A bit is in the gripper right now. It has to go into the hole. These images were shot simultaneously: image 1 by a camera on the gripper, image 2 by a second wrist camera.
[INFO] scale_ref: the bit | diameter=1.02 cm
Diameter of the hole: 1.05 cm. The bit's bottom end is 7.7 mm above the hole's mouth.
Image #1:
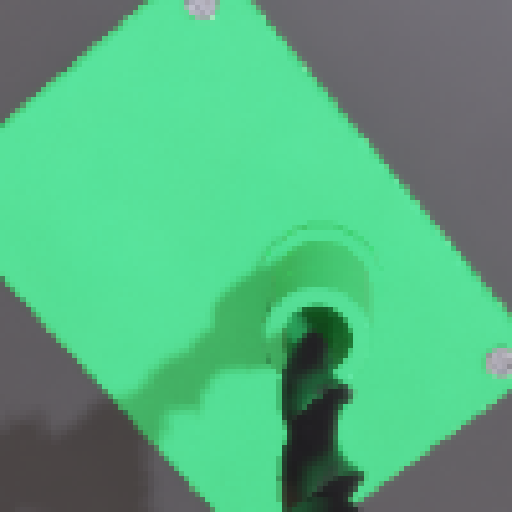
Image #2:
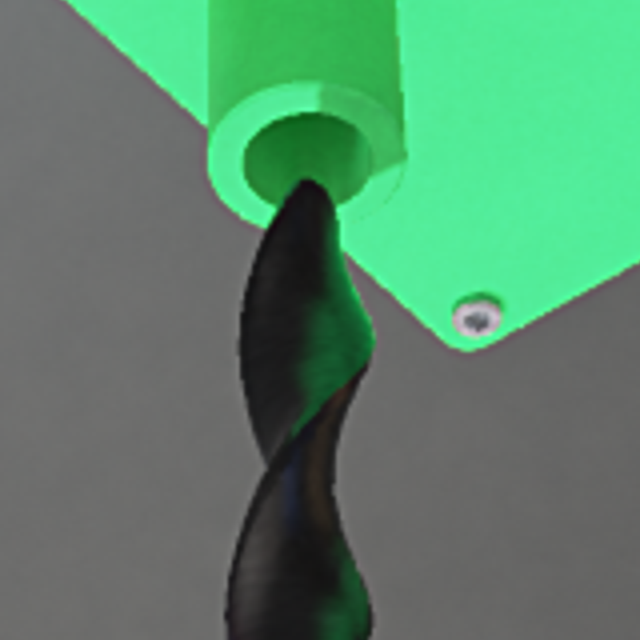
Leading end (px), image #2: (310, 226)
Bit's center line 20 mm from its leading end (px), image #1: (318, 418)
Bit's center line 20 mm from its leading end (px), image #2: (304, 422)
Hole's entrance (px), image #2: (307, 163)

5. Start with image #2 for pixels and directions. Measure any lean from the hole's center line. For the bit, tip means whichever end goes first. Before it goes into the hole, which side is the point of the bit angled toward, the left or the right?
It's angled toward the right.

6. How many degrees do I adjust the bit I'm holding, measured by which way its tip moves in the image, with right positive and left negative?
-3°
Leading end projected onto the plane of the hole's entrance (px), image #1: (316, 343)

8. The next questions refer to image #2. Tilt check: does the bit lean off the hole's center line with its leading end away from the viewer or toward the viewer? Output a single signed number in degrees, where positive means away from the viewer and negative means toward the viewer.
0
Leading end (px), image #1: (315, 363)
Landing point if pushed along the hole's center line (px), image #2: (307, 157)
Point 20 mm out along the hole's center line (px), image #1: (313, 392)

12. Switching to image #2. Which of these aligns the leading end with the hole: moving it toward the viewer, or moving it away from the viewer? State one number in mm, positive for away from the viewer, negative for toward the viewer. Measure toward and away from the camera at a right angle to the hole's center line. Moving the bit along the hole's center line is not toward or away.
0.7
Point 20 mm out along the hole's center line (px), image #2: (314, 349)
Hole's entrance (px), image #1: (316, 339)
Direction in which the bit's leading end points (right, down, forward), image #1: [-0.03, -0.27, 0.96]

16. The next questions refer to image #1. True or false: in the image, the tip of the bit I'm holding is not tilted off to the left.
False

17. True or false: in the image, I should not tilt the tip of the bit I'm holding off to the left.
True
